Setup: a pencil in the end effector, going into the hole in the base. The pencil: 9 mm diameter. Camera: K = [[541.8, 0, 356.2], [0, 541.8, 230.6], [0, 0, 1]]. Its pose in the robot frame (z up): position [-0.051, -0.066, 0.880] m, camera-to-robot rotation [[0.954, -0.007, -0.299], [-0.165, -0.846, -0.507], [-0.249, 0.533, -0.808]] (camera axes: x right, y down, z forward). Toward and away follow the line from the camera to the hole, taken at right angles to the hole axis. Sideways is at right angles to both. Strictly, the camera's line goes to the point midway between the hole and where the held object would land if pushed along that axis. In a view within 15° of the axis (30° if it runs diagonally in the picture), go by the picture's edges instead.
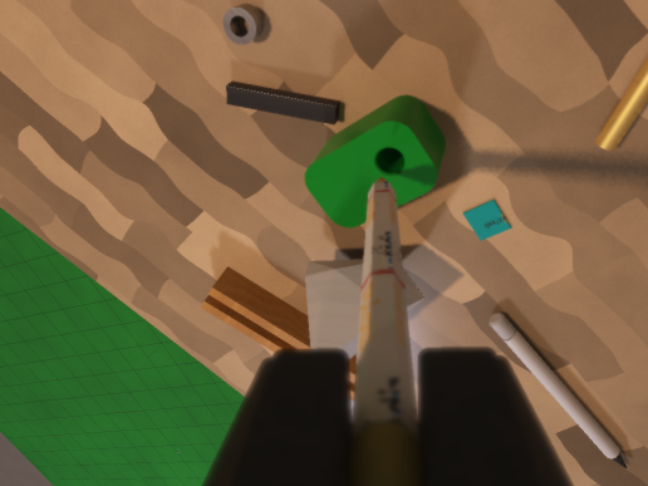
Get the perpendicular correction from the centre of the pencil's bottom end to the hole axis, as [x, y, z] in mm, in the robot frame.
[1.8, 2.6, 0.0]
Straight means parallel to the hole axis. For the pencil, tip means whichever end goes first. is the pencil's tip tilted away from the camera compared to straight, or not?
yes
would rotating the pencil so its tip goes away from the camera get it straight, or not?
no
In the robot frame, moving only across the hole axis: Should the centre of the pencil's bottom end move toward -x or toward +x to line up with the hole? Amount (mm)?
2 mm +x
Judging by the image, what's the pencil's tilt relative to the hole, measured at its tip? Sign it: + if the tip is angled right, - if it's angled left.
-6.4°
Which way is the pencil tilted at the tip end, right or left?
Left
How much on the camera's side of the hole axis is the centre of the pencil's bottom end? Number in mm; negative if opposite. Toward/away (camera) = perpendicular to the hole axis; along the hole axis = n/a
-3
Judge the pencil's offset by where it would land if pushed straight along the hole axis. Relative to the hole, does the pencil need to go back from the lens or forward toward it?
Forward toward the lens, 3 mm.
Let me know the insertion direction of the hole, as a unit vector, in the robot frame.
[0.00, 0.00, -1.00]
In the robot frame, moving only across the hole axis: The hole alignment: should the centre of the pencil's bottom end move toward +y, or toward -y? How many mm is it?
3 mm +y
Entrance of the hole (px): (390, 161)
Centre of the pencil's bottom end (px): (381, 178)
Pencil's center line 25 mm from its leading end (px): (381, 198)
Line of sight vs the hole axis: 28.0 deg
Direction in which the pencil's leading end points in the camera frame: [0.04, -0.35, 0.94]
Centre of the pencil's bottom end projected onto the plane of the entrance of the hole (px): (386, 167)
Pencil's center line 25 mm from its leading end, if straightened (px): (365, 213)
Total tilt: 17.8 deg
